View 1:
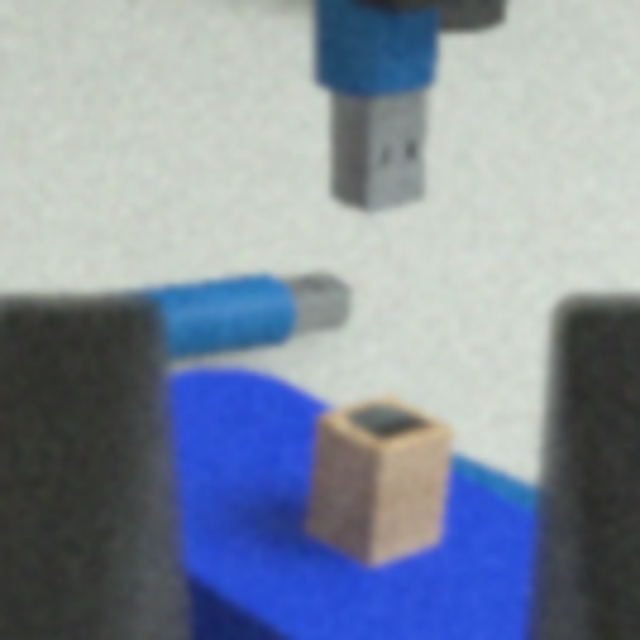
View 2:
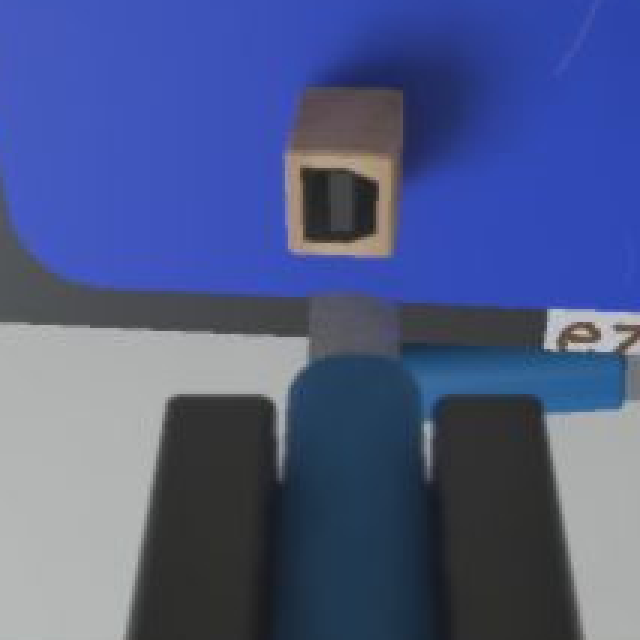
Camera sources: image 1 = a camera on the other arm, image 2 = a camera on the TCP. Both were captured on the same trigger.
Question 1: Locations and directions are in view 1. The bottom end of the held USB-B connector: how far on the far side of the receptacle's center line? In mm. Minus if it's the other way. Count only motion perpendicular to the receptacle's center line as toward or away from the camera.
1.2
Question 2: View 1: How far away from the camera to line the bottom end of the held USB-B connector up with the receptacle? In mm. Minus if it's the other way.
-1.2
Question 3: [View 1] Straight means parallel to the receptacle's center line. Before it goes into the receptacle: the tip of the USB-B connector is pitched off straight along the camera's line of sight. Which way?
Toward the lens
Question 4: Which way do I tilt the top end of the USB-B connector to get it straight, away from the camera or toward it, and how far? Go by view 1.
Toward the camera, 2 degrees
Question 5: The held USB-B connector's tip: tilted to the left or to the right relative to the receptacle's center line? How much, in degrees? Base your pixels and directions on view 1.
4° right
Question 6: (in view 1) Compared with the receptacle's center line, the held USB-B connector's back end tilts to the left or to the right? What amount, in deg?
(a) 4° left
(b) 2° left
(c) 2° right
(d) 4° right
a
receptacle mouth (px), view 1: (385, 420)
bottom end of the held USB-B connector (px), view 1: (372, 200)
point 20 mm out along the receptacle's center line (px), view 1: (404, 245)
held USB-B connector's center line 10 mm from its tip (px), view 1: (374, 103)
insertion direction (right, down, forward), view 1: [-0.09, 0.87, 0.49]
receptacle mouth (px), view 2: (339, 207)
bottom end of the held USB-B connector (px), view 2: (354, 332)
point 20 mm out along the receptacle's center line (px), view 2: (319, 321)
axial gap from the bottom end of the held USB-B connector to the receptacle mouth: 24.1 mm
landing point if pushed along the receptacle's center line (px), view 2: (375, 191)
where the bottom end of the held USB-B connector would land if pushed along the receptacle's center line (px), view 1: (351, 412)
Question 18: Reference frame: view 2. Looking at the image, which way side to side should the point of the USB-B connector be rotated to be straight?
Right
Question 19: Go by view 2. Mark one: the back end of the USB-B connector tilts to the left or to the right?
right
